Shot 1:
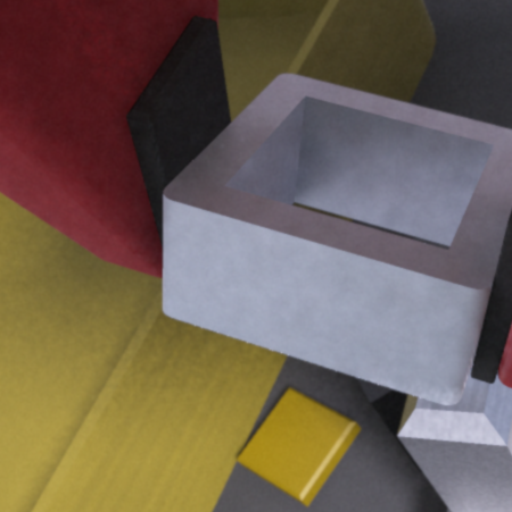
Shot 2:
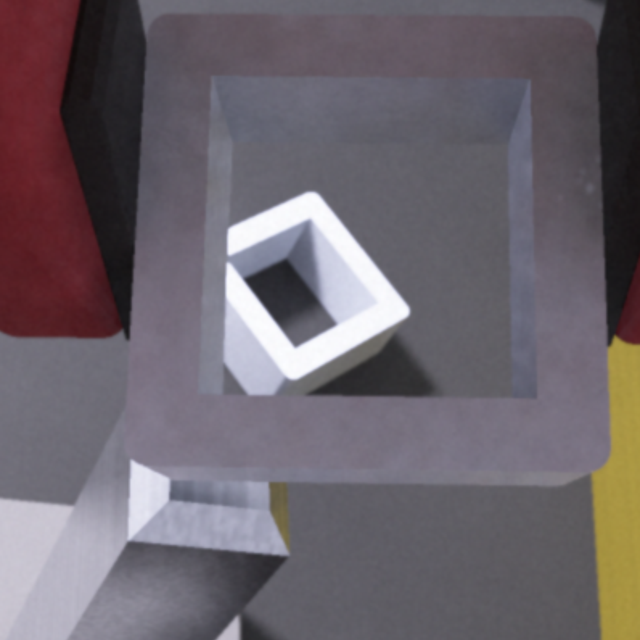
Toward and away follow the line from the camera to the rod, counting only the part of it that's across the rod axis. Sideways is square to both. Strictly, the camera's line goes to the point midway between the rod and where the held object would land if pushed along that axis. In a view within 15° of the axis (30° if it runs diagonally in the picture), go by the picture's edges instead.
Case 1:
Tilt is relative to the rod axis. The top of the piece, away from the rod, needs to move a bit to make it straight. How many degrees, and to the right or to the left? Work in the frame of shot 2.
7° to the right
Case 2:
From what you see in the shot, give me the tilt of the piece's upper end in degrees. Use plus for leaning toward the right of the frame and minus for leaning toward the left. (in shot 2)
-7°
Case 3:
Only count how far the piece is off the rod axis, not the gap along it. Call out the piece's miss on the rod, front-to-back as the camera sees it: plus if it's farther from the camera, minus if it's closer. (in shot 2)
+3 mm
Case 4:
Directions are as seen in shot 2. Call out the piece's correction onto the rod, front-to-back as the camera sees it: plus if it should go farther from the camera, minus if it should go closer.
-3 mm
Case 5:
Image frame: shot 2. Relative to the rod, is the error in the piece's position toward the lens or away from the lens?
Away from the lens
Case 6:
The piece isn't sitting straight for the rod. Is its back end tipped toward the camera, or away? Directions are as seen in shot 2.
Toward
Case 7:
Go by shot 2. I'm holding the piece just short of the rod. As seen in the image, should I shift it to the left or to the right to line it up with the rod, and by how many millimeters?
To the left, 1 mm
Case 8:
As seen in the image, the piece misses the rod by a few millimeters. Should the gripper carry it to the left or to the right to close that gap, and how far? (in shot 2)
To the left, 1 mm
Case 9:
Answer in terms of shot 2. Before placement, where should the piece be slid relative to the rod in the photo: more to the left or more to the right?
It should be slid more to the left.
